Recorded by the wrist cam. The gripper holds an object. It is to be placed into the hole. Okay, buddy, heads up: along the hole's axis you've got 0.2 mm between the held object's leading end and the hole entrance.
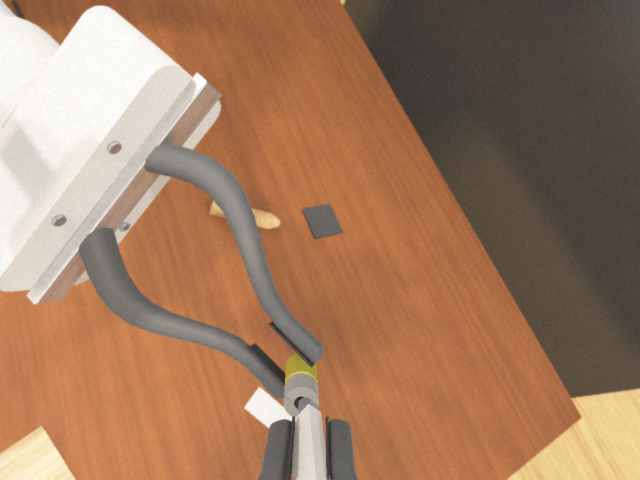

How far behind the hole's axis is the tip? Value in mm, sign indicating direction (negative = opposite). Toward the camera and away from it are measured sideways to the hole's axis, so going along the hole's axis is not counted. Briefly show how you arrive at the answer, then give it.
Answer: Tip at (304, 402), hole at (301, 403)
Gap along the axis ≈ 0.2 mm
Pushed straight in, it lands at (304, 402)
Its miss has a component of 0.5 px toward the viewer
Scale that way ≈ 2.92 px/mm
Offset = 0.5 / 2.92 = 0.2 mm
=> -0.2
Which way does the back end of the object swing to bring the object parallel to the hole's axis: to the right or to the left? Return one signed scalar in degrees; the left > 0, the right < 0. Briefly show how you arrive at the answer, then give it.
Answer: Tip at (304, 402)
20 mm back along its center line: (308, 451)
If it were straight, that would be at (305, 449)
The difference has a component of 3.1 px to the right
At about 3.87 px/mm, that's 3.1 / 3.87 = 0.8 mm
Its back end leans asin(0.8 / 20) = 2° that way, so its tip points to the left
=> 2
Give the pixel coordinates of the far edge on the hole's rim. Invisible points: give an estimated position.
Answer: (301, 409)
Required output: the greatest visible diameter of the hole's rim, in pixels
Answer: 14
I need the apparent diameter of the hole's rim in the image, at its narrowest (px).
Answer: 13
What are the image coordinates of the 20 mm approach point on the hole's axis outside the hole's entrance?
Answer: (301, 449)
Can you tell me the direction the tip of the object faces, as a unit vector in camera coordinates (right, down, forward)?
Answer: [-0.09, -0.22, 0.97]
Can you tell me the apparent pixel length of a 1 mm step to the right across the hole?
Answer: 3.2
